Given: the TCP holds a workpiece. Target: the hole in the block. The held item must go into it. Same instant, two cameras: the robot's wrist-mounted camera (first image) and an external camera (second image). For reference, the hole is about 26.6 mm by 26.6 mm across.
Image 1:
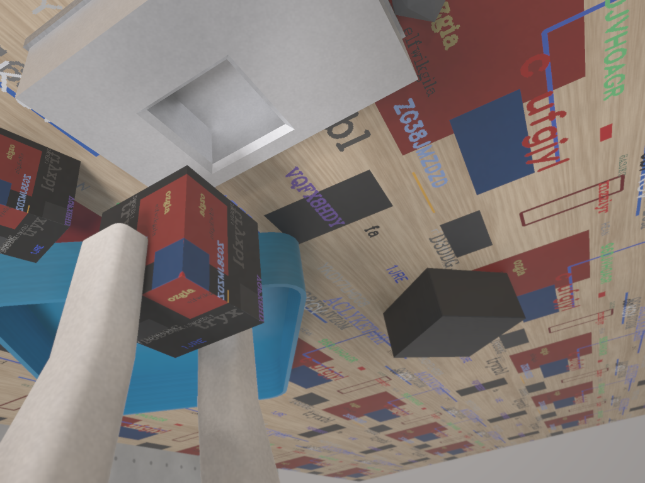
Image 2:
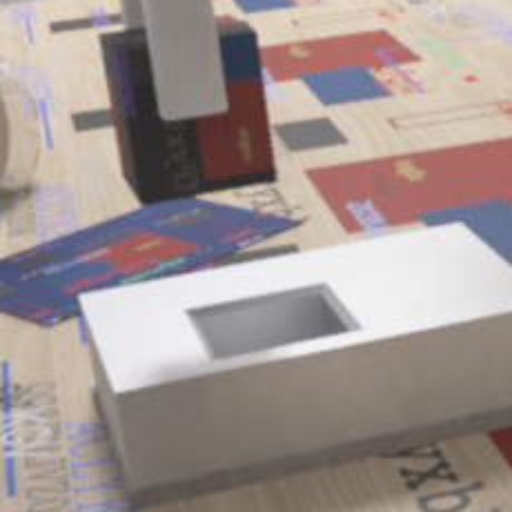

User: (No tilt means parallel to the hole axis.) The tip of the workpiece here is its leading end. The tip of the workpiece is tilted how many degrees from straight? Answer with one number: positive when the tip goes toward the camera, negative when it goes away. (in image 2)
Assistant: +3°
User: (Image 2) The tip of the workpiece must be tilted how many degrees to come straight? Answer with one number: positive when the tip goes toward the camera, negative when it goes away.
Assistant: -3°
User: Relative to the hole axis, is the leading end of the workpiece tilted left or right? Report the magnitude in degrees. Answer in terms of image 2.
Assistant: 0°
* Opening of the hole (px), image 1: (219, 121)
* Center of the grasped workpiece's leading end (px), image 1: (183, 217)
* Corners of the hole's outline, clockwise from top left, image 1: (146, 114), (227, 63), (285, 128), (212, 168)
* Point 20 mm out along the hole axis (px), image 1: (221, 176)
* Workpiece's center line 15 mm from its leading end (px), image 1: (180, 269)
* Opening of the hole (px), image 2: (271, 319)
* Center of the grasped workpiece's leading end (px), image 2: (198, 179)
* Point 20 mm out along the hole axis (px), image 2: (258, 223)
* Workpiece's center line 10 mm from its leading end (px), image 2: (190, 128)
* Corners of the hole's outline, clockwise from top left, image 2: (193, 310), (319, 285), (353, 328), (218, 356)
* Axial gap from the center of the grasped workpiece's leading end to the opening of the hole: 30 mm
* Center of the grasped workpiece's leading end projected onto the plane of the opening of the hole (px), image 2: (219, 324)
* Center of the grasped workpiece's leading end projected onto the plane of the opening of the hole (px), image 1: (183, 131)
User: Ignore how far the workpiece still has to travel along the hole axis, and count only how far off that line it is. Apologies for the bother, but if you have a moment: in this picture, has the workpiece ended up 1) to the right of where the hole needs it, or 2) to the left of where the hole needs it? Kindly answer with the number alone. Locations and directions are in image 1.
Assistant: 2
